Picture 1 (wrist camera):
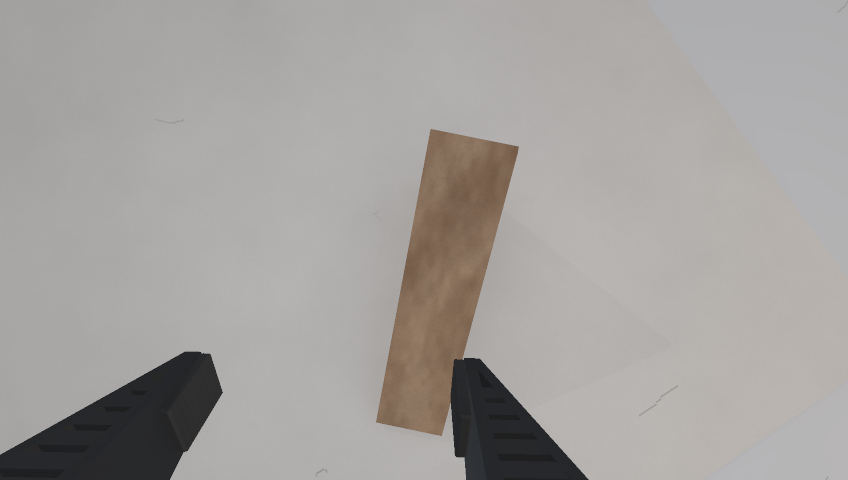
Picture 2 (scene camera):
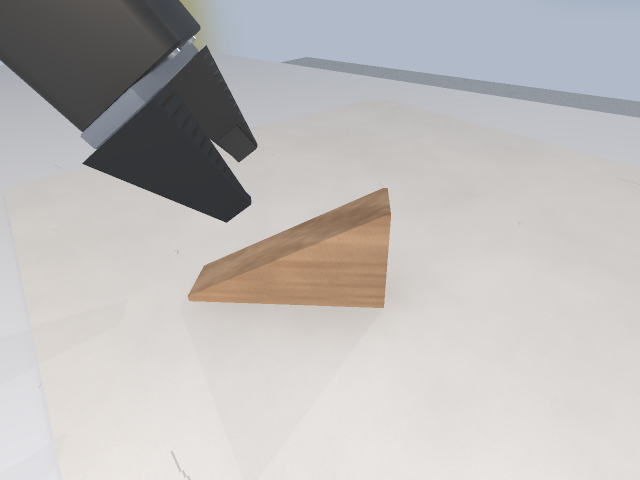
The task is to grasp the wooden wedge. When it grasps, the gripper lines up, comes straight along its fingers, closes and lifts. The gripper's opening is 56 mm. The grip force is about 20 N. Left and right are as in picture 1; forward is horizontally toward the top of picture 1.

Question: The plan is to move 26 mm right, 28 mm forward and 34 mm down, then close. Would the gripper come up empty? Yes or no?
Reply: No

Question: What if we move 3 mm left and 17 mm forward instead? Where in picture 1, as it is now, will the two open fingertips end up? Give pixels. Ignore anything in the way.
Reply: [209, 301] and [437, 307]

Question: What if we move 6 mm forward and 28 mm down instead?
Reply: [267, 333] and [442, 337]
